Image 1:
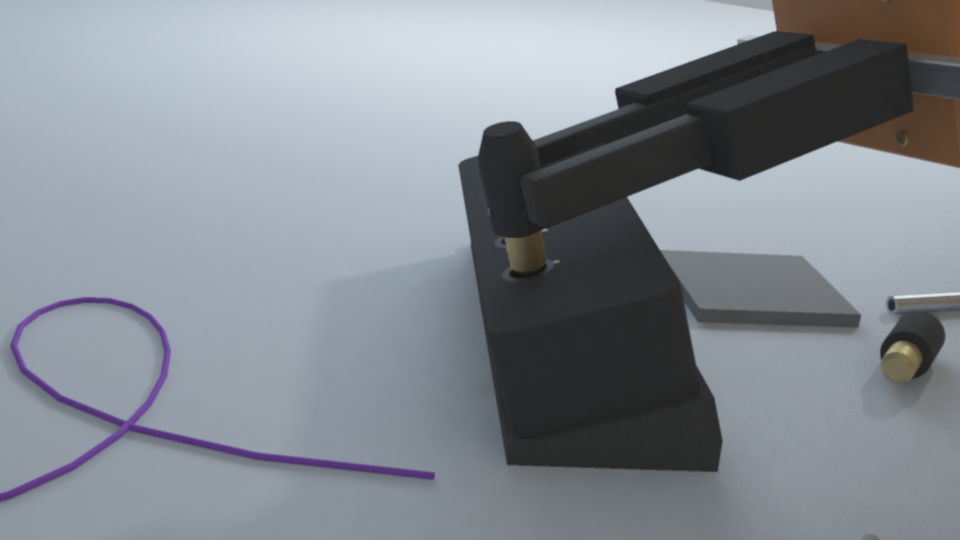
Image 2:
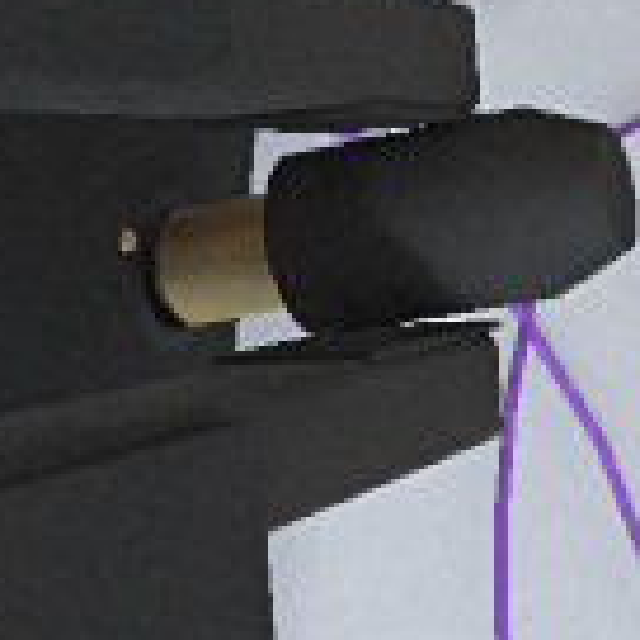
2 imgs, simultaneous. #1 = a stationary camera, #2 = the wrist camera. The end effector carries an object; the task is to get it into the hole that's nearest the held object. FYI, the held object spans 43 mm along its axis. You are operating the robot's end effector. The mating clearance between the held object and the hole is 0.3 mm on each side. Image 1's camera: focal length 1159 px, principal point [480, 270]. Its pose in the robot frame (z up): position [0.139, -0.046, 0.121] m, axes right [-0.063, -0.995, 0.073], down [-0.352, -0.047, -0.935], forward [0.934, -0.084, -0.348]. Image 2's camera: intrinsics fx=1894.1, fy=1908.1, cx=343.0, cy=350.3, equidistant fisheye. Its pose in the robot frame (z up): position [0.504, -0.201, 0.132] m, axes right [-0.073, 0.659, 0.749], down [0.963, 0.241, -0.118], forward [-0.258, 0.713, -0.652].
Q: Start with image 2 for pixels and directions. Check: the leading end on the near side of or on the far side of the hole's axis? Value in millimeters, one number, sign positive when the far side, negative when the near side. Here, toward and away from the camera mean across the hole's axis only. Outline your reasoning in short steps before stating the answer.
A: Image 2: leading end at [172, 270], hole at [170, 269]
Image 1: leading end at [529, 267], hole at [528, 270]
Let g be the gap along the axis, d the offset away from image 2's camera, and s the offset downward in image 2
s ≈ 0.1 mm
In image 2 it looks 0.2 mm out along the axis: 0.88 g + 0.48 d = 0.2
In image 1 it looks 0.6 mm across the axis (right is positive): -0.94 d - 0.34 s = 0.6
Solving: g = 0.6 mm, d = -0.7 mm
=> -0.7
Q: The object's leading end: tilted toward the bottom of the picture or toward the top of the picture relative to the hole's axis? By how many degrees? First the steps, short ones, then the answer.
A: Leading end at [172, 270]
30 mm back along its center line: [471, 214]
If it were straight, that would be at [476, 251]
The difference has a component of 37.4 px toward the top of the picture
At about 11.61 px/mm, that's 37.4 / 11.61 = 3.2 mm
Its back end leans asin(3.2 / 30) = 6° that way, so its leading end points toward the bottom of the picture
=> Down, 6°
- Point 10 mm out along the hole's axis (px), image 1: [520, 238]
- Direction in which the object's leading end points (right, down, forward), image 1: [0.19, 0.87, 0.45]
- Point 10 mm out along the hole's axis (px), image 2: [266, 263]
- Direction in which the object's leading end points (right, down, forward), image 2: [-0.90, 0.14, 0.41]
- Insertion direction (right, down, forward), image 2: [-0.92, 0.04, 0.40]
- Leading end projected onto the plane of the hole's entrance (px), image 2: [167, 271]
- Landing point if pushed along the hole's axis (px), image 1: [529, 269]
